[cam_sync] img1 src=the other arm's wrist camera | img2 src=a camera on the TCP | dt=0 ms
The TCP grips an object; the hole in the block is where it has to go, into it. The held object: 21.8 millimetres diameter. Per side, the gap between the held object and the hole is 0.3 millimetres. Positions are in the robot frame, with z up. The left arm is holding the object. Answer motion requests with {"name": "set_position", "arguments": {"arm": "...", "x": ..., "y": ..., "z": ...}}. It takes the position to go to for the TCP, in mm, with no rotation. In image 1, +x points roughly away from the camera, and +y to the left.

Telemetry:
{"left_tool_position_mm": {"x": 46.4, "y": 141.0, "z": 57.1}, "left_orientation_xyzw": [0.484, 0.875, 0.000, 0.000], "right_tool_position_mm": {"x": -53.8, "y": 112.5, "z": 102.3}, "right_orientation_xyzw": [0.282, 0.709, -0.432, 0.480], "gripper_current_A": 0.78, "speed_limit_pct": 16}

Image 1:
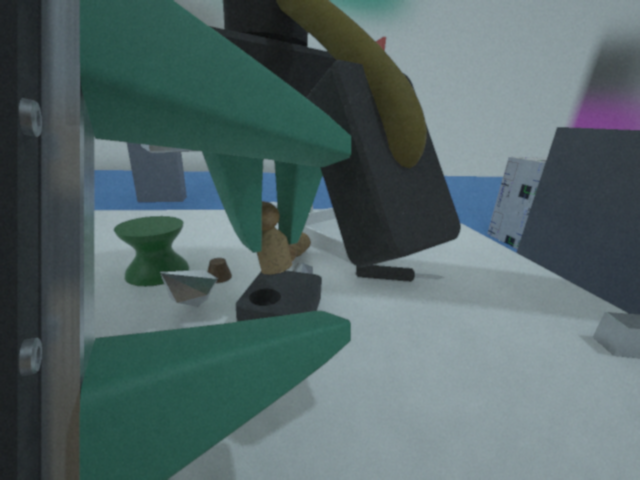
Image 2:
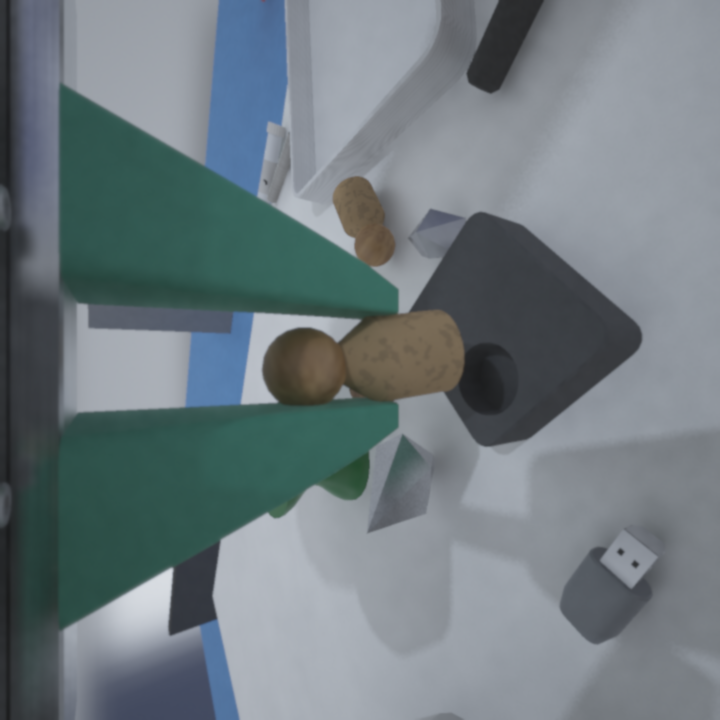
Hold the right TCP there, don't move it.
{"name": "set_position", "arguments": {"arm": "right", "x": -53.8, "y": 112.5, "z": 102.3}}

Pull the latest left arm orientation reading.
[0.484, 0.875, 0.000, 0.000]
